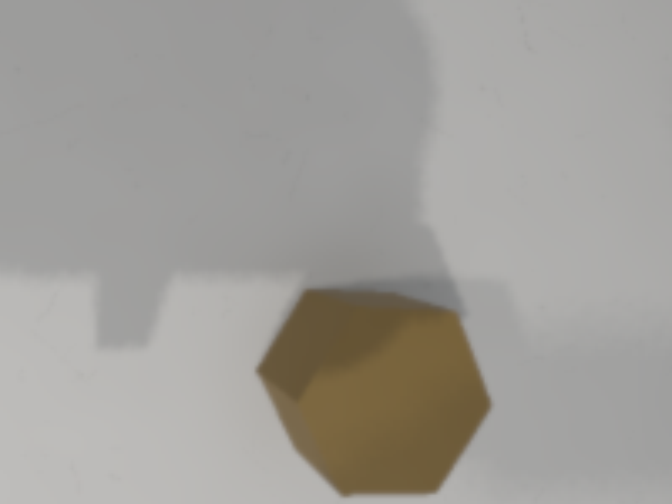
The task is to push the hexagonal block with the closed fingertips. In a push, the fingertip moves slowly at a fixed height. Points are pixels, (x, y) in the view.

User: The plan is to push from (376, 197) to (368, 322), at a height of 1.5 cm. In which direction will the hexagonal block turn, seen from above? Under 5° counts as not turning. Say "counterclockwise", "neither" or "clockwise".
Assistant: neither
